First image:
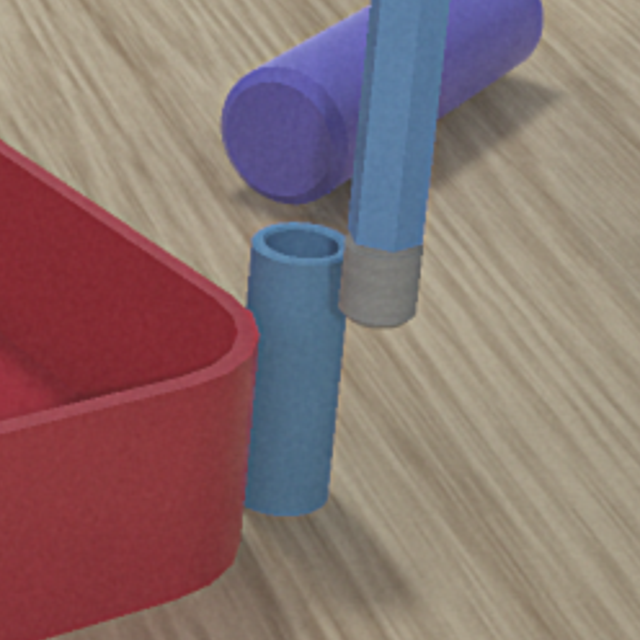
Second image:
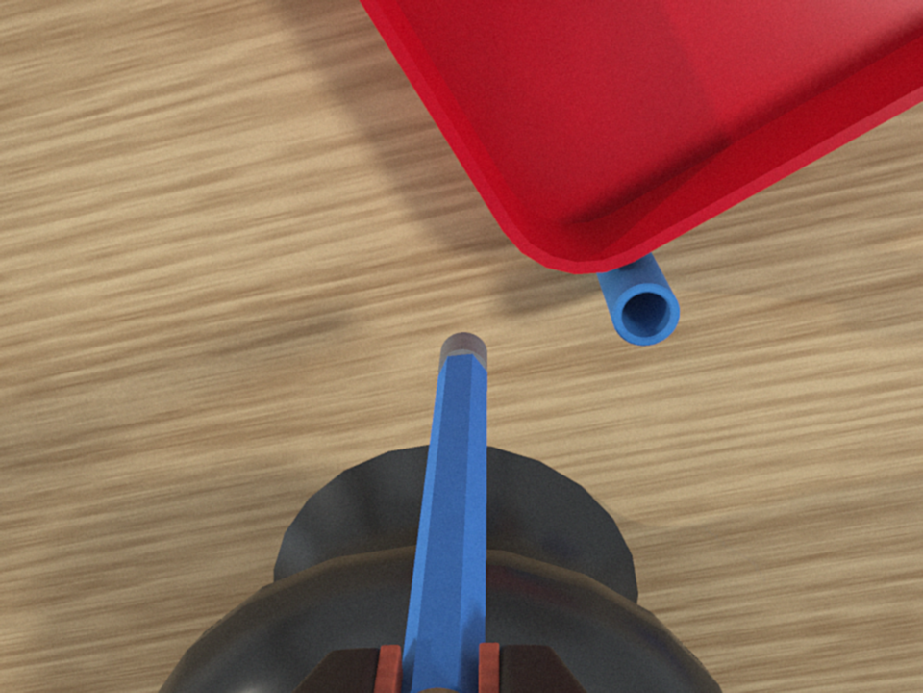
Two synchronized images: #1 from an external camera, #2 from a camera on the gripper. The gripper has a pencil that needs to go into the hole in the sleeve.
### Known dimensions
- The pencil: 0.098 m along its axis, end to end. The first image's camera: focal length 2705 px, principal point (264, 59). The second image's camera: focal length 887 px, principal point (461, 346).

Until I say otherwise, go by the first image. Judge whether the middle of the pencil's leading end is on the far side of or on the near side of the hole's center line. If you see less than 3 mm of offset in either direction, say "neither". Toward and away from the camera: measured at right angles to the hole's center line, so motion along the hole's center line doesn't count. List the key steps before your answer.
The first image: leading end at (376, 316), hole at (302, 241)
The second image: leading end at (464, 351), hole at (646, 315)
Let g be the gap along the axis, d the offset away from the first image's camera, and s the offset to the right in the first image
s ≈ 9.5 mm
In the first image it looks -7.5 mm out along the axis: 0.92 g + 0.4 d - 0.01 s = -7.5
In the second image it looks -32.9 mm across the axis (right is positive): 0.84 d - 0.55 s = -32.9
Solving: g = 6.3 mm, d = -32.9 mm
=> Near side
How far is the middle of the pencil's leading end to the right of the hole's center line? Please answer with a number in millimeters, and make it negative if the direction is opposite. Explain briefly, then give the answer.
Leading end at (376, 316), hole at (302, 241)
Gap along the axis ≈ 6.4 mm
Pushed straight in, it lands at (371, 367)
Its miss has a component of 80.1 px right
Scale that way ≈ 8.48 px/mm
Offset = 80.1 / 8.48 = 9.4 mm
=> 9.4
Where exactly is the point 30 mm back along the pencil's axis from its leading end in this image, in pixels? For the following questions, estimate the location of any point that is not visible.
(403, 64)
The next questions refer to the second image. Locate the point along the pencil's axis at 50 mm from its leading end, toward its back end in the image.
(453, 505)
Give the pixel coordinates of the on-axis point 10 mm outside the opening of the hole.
(655, 336)
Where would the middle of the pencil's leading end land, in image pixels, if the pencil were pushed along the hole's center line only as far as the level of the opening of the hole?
(465, 338)
